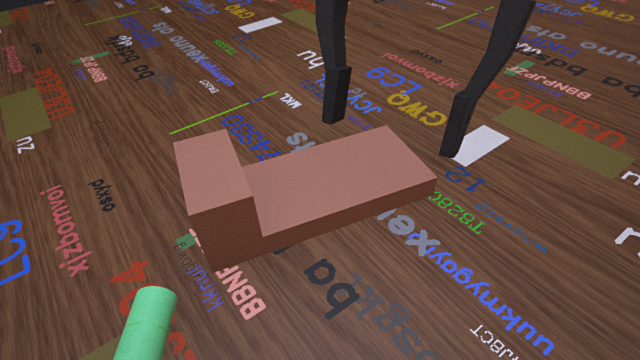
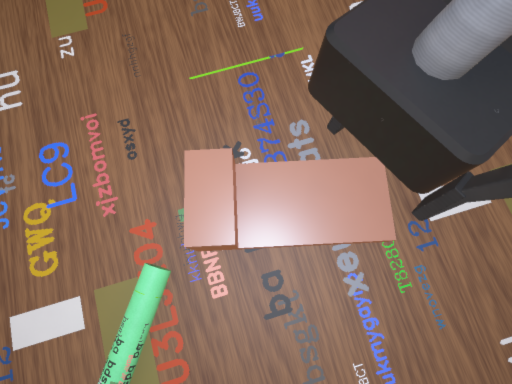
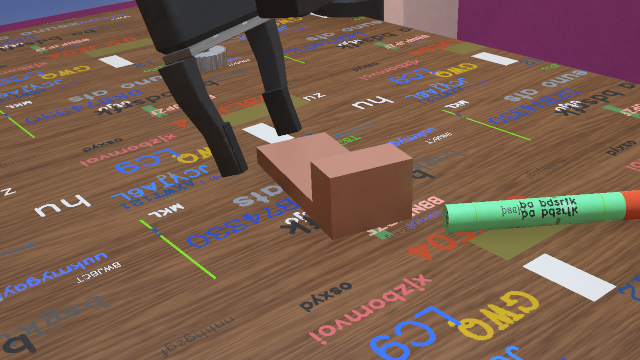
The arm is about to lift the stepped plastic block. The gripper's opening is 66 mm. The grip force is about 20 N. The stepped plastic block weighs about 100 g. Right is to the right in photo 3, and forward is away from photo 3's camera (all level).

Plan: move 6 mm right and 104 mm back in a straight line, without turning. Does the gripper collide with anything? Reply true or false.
true
